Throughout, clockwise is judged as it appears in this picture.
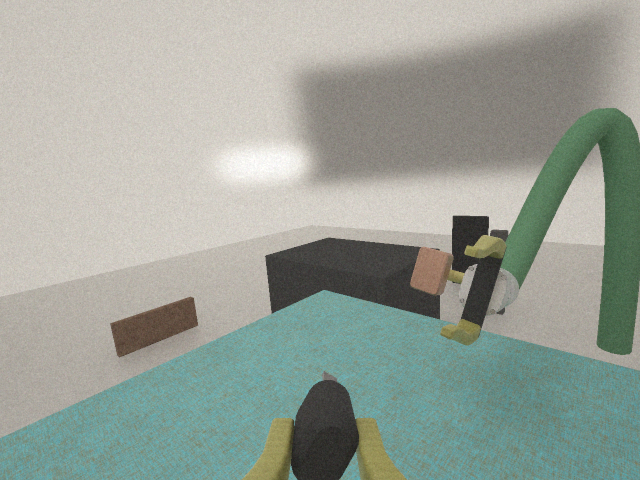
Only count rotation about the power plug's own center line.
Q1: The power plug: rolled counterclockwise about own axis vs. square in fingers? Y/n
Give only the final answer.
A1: No
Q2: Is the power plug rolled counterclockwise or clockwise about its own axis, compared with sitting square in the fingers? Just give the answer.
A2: Clockwise
